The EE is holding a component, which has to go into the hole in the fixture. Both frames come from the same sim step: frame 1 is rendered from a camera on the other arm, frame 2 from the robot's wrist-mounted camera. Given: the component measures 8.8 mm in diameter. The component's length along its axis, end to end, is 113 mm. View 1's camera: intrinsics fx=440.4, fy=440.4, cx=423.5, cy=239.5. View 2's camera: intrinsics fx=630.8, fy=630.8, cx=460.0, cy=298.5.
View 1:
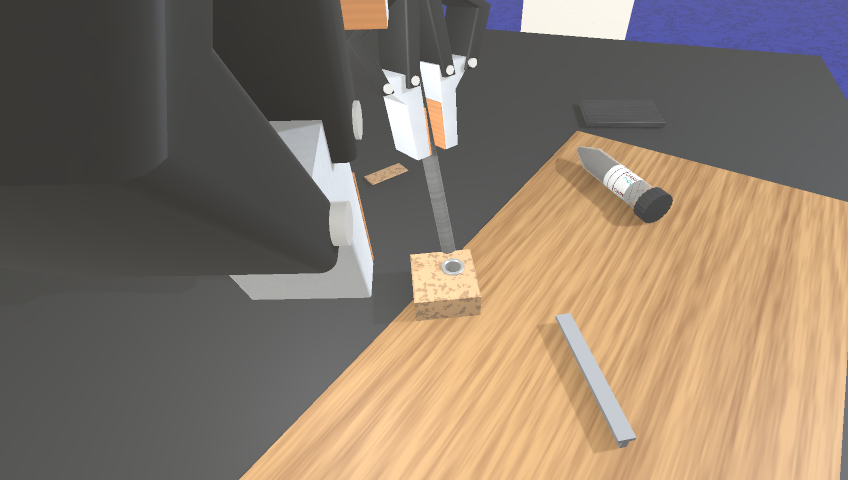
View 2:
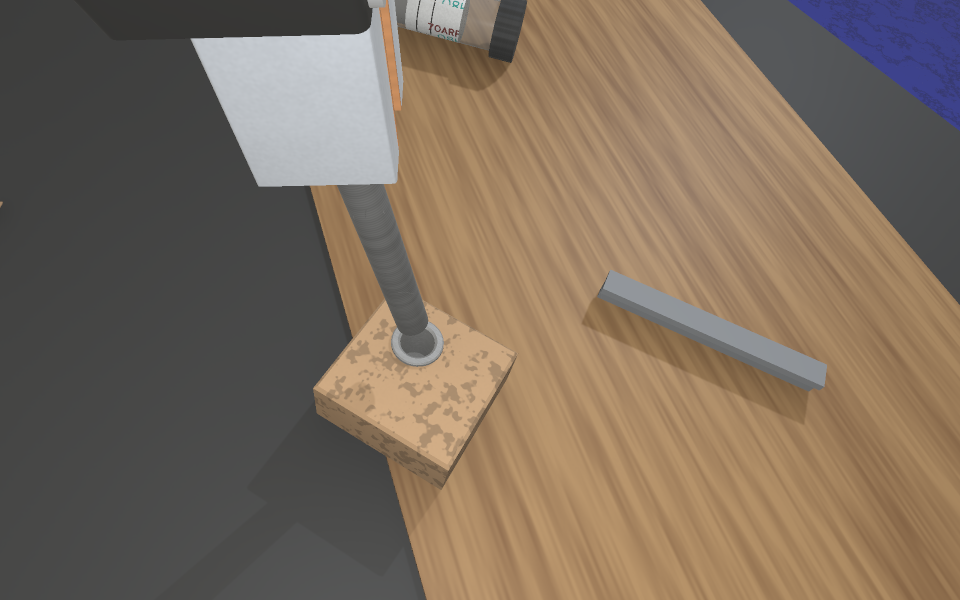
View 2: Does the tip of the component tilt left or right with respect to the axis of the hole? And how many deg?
right, 14.4 degrees
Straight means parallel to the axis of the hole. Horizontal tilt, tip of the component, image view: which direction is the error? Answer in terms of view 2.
Right
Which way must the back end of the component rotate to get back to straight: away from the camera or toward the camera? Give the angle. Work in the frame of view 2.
Away from the camera, 2.0°
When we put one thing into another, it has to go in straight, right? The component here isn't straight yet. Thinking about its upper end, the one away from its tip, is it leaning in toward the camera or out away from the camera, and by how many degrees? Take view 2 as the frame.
In toward the camera, 2.0 degrees.
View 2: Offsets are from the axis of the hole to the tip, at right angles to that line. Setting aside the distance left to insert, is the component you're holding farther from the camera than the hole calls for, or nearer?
Nearer
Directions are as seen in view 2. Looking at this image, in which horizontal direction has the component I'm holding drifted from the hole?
To the left.
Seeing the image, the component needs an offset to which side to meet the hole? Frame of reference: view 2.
The right
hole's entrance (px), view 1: (452, 265)
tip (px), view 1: (448, 250)
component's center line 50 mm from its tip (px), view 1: (434, 178)
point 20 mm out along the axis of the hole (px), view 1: (452, 243)
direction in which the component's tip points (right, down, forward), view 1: [0.20, 0.85, 0.49]
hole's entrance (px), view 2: (417, 340)
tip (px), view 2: (412, 321)
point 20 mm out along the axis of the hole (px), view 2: (423, 304)
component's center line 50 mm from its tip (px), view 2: (366, 200)
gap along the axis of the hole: 13 mm
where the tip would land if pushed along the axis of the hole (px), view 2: (409, 345)
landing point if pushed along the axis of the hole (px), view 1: (448, 264)
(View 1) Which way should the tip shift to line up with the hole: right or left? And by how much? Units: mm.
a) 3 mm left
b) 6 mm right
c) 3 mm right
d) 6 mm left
c
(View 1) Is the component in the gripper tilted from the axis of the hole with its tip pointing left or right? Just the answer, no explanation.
right
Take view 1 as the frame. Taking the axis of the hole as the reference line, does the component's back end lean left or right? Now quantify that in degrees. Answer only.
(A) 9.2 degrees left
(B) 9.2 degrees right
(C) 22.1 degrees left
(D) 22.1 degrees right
A
